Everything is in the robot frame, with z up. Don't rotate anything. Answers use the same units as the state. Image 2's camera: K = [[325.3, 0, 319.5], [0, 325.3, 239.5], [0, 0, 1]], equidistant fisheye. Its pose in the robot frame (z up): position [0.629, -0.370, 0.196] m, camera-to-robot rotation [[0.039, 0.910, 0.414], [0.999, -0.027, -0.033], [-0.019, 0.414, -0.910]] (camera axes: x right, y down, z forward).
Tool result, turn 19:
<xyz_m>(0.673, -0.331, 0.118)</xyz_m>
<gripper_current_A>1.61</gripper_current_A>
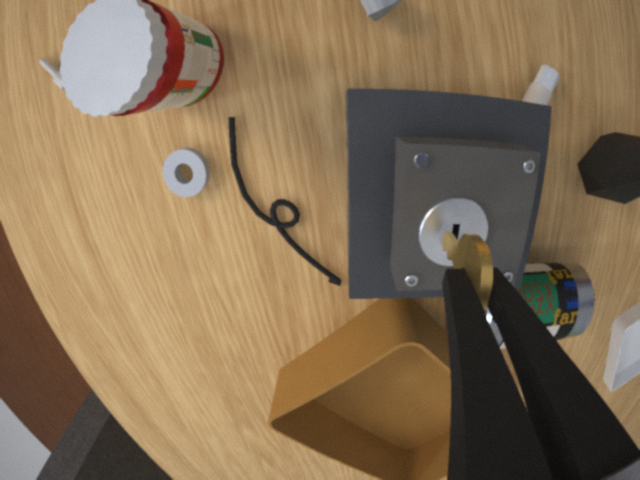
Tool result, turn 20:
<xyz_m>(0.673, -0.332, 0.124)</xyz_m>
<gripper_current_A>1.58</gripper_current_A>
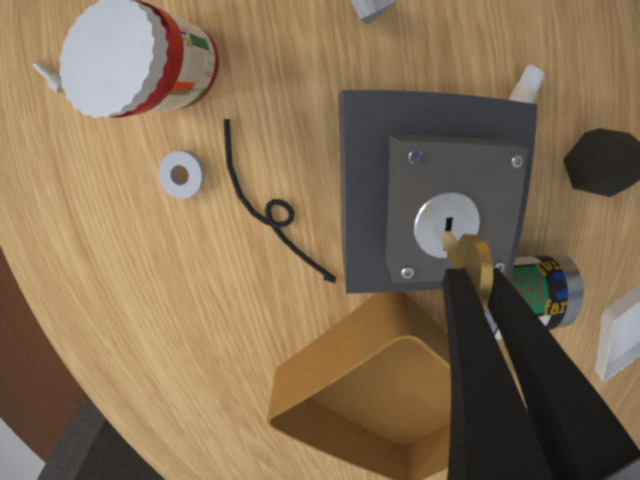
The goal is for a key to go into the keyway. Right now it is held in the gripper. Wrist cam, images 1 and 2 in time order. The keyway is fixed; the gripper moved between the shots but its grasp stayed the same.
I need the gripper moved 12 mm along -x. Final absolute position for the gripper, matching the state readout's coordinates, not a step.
(0.661, -0.332, 0.124)

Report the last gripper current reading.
1.58 A

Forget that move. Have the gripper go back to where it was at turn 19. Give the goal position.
(0.673, -0.331, 0.118)
